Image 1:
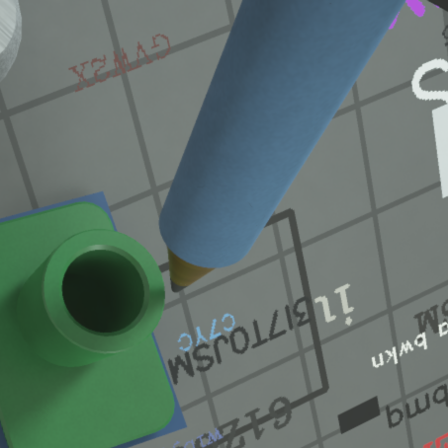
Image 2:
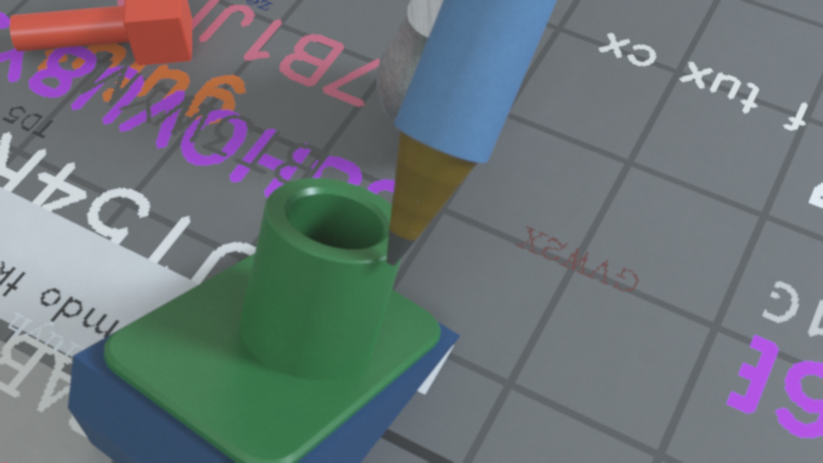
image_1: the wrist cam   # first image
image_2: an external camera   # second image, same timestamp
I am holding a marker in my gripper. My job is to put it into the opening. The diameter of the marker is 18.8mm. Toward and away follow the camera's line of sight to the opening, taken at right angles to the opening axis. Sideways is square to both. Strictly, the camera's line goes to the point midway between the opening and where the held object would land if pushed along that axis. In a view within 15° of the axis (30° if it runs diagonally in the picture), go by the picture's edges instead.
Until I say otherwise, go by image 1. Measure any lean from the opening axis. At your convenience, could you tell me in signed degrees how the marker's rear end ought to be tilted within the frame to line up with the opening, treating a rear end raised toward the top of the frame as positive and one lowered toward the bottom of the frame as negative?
-19°
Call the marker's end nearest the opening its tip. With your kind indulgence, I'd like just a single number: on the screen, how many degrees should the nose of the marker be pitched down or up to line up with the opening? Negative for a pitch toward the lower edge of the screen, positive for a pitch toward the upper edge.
+19°
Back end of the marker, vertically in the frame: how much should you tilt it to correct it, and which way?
19°, down
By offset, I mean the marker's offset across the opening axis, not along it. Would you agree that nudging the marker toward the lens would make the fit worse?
No
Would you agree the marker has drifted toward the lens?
No
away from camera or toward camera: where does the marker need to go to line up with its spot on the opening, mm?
toward camera, 14.8 mm
